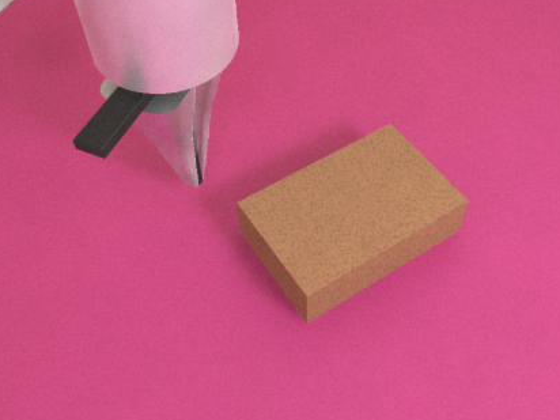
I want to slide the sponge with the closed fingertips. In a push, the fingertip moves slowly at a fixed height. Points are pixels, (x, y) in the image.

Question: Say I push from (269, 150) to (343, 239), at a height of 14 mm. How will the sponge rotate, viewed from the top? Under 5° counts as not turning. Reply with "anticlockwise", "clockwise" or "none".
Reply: anticlockwise
